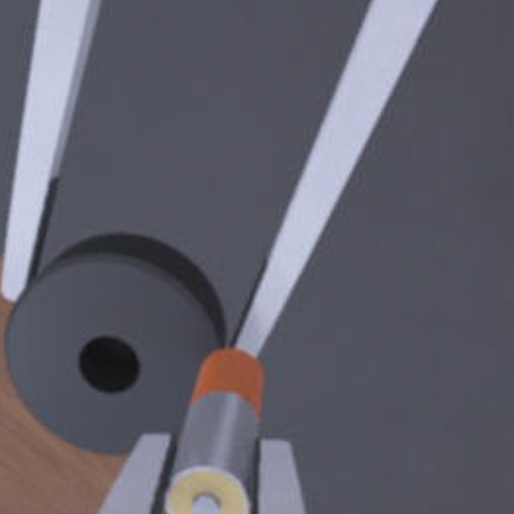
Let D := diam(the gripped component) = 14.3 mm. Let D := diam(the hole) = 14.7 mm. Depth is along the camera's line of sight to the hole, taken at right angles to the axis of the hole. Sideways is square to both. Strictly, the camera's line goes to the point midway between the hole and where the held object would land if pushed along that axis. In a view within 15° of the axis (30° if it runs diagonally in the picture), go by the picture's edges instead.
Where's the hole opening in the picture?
(109, 365)
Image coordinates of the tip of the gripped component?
(231, 376)
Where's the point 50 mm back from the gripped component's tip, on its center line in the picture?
(206, 504)
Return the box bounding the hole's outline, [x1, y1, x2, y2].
[78, 335, 140, 393]
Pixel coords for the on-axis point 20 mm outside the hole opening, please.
(88, 402)
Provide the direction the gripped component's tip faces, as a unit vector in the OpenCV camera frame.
[0.08, -0.49, 0.87]
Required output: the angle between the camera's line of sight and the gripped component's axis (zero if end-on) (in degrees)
25.7 degrees
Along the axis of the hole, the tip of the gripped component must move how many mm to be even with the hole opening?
4.0 mm
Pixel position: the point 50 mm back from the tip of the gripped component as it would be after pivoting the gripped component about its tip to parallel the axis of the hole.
(212, 496)
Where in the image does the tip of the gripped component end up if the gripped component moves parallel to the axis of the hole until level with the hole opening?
(232, 369)
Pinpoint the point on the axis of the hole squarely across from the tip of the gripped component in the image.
(105, 372)
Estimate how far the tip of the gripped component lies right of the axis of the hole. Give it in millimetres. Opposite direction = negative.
27.3
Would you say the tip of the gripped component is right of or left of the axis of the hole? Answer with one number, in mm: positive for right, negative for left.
27.3
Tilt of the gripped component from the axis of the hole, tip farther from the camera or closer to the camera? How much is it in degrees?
Closer, 2.1 degrees
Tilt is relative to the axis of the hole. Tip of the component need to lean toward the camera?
No
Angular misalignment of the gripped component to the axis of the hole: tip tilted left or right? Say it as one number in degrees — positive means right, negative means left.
0.5
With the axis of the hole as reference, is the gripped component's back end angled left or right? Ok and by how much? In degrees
Left, 0.5 degrees
